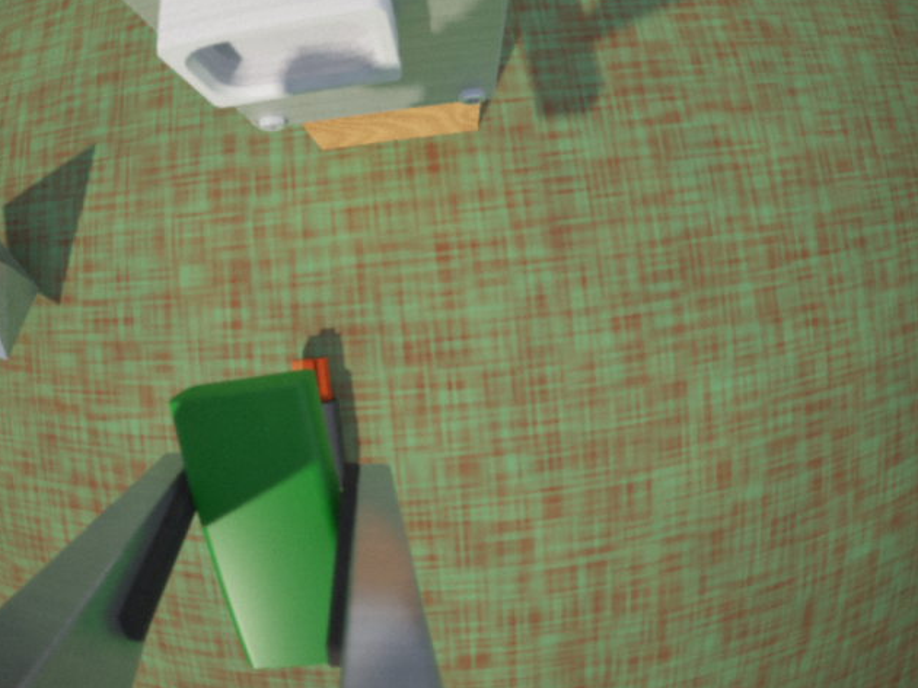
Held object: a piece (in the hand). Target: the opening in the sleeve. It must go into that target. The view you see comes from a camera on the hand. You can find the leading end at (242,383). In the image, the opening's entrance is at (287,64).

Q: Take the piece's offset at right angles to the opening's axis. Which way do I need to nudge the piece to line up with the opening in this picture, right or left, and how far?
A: Right, 8.8 mm
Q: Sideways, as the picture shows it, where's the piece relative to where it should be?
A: Too far left
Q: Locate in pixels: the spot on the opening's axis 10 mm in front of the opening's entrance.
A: (289,128)
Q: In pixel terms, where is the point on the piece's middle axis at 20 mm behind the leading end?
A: (274,516)
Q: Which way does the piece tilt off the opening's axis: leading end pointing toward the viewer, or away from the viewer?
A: toward
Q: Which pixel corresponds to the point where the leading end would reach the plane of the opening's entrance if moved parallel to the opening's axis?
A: (228,75)
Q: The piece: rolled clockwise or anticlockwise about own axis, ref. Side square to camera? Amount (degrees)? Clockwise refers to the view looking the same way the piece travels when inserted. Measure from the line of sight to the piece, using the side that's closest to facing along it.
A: anticlockwise, 15.4 deg
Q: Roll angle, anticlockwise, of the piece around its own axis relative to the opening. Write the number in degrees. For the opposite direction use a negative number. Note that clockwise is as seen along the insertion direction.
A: -7.2
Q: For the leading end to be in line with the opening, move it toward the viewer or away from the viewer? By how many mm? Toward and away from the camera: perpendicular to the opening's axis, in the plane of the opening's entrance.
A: toward, 3.3 mm
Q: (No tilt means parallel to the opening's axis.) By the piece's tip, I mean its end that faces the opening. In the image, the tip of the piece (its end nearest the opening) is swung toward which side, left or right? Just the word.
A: left
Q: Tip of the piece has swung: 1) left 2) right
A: 1
